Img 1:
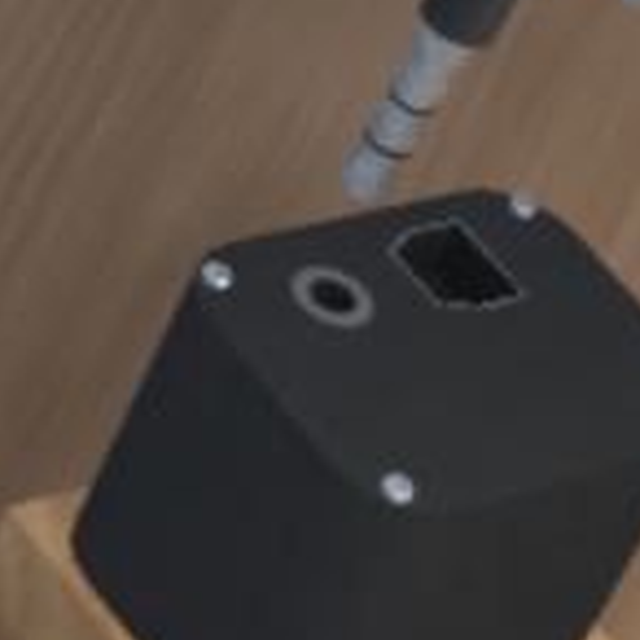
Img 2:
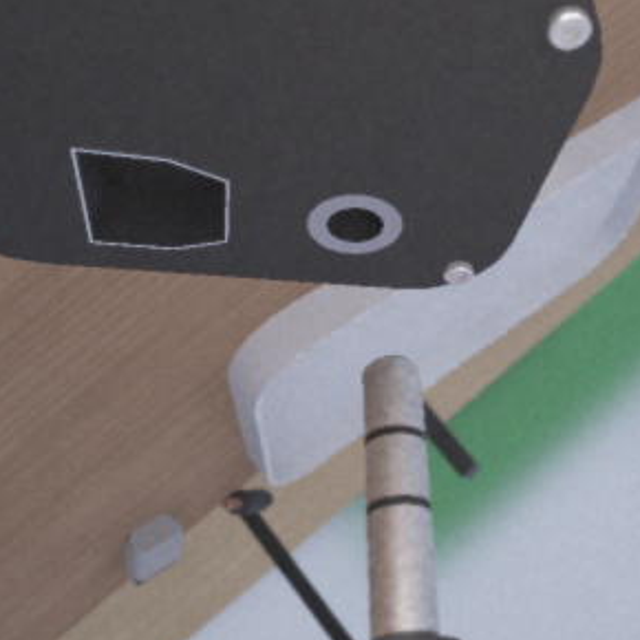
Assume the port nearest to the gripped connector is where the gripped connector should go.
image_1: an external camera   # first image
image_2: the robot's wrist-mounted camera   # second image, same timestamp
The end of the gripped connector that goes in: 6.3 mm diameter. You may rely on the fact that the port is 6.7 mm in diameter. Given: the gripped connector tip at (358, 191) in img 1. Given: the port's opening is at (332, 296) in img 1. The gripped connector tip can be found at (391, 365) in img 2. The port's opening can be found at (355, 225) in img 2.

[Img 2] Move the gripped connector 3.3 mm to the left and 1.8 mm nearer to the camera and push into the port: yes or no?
No. Tilt the gripped connector's rear end 3° further from the camera, pivoting on its tip. Then make that move, and push it straight in.
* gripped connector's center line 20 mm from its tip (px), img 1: (423, 78)
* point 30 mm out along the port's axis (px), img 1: (418, 124)
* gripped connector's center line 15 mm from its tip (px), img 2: (397, 492)
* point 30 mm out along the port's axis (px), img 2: (363, 460)
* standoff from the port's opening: 18.3 mm
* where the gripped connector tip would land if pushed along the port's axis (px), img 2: (383, 233)
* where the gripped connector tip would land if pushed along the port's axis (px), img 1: (306, 295)
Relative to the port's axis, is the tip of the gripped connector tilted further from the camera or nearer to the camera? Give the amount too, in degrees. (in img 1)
1° further
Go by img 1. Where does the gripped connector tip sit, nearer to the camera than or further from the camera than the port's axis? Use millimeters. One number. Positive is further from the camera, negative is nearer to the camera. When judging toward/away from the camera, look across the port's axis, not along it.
-2.3
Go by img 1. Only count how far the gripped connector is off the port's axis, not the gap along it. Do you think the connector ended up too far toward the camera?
Yes
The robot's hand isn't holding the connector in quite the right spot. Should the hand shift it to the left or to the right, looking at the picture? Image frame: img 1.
It should shift it to the right.
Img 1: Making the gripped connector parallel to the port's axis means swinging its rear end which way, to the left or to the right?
left
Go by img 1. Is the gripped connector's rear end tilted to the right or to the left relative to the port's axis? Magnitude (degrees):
3° right
